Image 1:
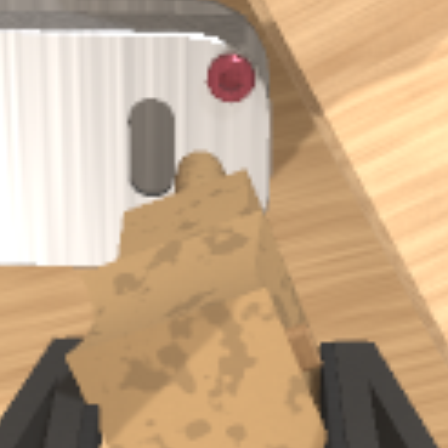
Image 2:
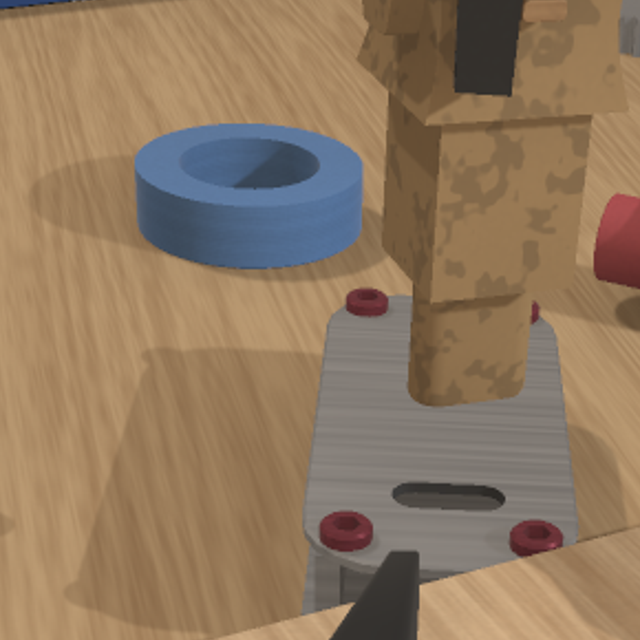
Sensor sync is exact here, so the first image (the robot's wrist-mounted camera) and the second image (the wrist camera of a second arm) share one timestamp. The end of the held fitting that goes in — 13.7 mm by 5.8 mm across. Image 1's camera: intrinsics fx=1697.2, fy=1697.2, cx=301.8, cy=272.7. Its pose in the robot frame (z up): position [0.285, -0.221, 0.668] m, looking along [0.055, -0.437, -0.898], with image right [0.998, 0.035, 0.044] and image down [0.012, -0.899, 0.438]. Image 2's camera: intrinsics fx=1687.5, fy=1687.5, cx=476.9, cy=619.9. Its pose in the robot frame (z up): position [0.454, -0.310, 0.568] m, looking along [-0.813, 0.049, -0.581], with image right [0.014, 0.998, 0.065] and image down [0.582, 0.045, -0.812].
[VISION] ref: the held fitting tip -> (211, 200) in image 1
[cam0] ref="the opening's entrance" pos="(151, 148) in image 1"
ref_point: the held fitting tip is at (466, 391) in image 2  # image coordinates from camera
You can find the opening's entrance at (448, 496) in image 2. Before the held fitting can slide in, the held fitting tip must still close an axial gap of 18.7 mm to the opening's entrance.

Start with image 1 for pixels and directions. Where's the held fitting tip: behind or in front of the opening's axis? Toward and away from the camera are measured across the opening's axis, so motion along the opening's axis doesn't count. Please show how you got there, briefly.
Image 1: leading end at (211, 200), opening at (151, 148)
Image 2: leading end at (466, 391), opening at (448, 496)
Let g be the gap along the axis, d the offset away from image 1's camera, and s the offset to the right in image 1
s ≈ 7.9 mm
In image 1 it looks 5.4 mm out along the axis: 0.37 g + 0.93 d - 0.04 s = 5.4
In image 2 it looks 11.9 mm out along the axis: 0.85 g + 0.01 d - 0.52 s = 11.9
Solving: g = 18.8 mm, d = -1.4 mm
Answer: in front
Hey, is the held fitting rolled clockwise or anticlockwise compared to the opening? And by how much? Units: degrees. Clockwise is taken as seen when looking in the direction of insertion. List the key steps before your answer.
Across its leading end, its midline runs from (190, 207) to (233, 192)
Matched to the opening, that would run from (189, 199) to (234, 200)
So it's rolled about 22° anticlockwise
Answer: 22° anticlockwise
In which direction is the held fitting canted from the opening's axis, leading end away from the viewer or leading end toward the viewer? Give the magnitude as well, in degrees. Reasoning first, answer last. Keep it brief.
If it were straight, the held fitting would be seen about 23° from end-on
It's seen about 23° from end-on
Its rear end leans 23 - 23 = 0°
Answer: 0°
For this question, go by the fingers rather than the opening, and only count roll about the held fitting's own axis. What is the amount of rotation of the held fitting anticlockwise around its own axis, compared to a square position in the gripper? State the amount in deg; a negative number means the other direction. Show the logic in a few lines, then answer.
Across its leading end, its midline runs from (190, 207) to (233, 192)
Square in the fingers, that would run from (189, 199) to (234, 200)
So it's rolled about 22° anticlockwise
Answer: 22
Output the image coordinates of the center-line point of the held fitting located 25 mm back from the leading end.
(210, 290)
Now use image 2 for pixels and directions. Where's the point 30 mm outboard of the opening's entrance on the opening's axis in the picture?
(463, 267)
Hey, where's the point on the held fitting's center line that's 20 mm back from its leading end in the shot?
(479, 221)
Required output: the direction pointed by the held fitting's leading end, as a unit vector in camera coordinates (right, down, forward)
[-0.07, 0.81, 0.58]
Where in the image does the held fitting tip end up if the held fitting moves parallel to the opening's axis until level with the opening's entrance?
(456, 531)
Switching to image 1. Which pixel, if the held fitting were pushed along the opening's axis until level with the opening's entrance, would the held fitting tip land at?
(212, 143)
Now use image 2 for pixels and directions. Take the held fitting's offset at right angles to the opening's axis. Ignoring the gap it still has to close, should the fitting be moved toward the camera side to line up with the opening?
No
